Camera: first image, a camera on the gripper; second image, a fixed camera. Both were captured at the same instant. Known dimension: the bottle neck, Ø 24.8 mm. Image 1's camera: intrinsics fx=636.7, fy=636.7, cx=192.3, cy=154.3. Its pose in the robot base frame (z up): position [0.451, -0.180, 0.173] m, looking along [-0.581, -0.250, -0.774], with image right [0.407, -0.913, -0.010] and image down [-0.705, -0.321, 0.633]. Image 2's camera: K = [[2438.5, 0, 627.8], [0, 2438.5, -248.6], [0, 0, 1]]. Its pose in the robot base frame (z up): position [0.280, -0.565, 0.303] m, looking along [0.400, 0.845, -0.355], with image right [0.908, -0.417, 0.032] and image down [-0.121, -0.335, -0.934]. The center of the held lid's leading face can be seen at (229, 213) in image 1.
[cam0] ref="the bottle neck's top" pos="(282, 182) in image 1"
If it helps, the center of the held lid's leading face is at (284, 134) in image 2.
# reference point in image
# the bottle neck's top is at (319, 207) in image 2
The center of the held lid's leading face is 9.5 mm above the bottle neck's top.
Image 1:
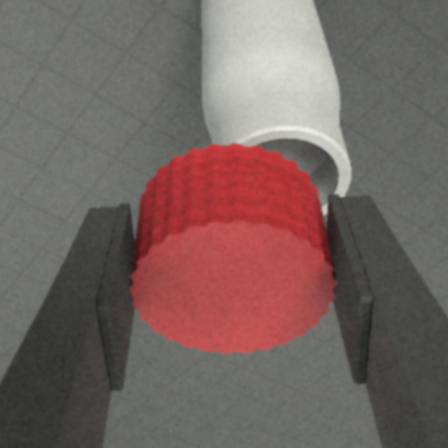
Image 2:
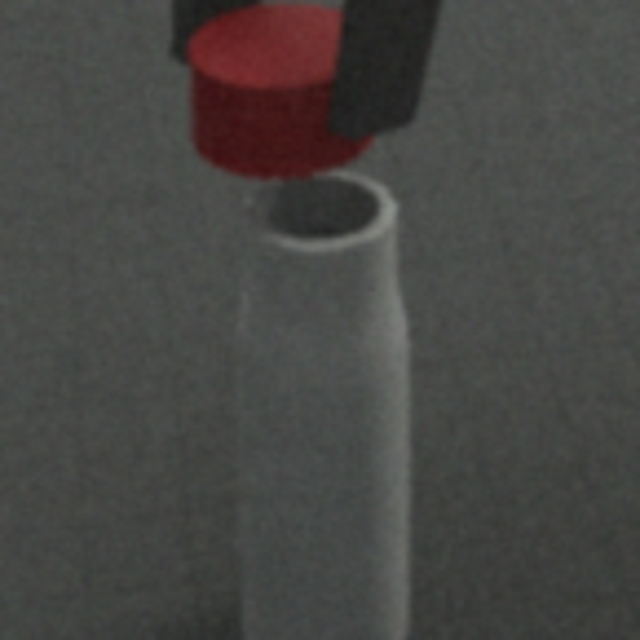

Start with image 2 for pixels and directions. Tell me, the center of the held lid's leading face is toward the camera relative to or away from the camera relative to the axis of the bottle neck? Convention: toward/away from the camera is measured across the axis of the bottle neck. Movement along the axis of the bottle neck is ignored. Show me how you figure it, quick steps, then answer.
Image 2: leading end at (284, 134), bottle neck at (319, 207)
Image 1: leading end at (229, 213), bottle neck at (282, 182)
Let g be the gap along the axis, d the offset away from image 2's camera, and s the offset to the right in image 2
s ≈ -5.6 mm
In image 2 it looks 12.4 mm out along the axis: 0.85 g + 0.52 d = 12.4
In image 1 it looks 4.0 mm out along the axis: 0.67 g - 0.59 d - 0.45 s = 4.0
Solving: g = 9.5 mm, d = 8.3 mm
So: Away
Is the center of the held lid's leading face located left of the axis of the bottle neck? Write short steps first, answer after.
Leading end at (284, 134), bottle neck at (319, 207)
Gap along the axis ≈ 9.5 mm
Pushed straight on, it lands at (285, 183)
Its miss has a component of 33.9 px left
Scale that way ≈ 6.01 px/mm
Offset = 33.9 / 6.01 = 5.6 mm
So: Yes
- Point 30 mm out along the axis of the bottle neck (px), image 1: (302, 320)
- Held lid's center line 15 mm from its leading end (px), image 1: (231, 284)
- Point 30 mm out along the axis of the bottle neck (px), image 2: (317, 47)
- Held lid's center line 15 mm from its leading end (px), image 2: (282, 54)
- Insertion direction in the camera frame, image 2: [-0.03, 0.93, 0.35]
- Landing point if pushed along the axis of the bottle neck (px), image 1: (227, 177)
